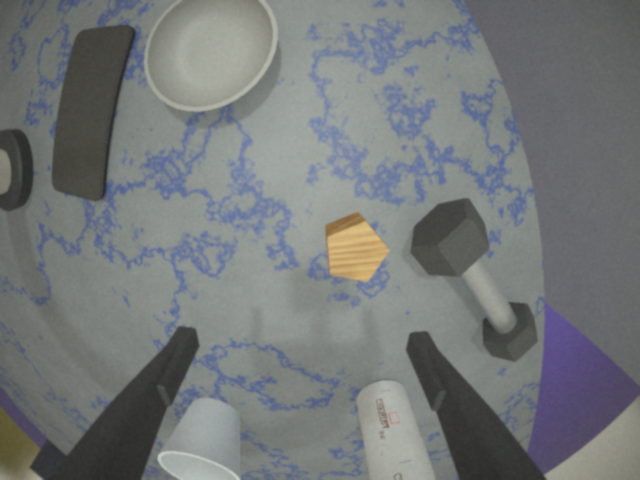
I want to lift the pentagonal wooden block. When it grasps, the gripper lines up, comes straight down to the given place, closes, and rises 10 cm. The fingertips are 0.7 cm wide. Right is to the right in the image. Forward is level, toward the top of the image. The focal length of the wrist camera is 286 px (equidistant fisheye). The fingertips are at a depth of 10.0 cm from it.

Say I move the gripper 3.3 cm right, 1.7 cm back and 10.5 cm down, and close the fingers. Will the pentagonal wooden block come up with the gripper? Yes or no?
Yes
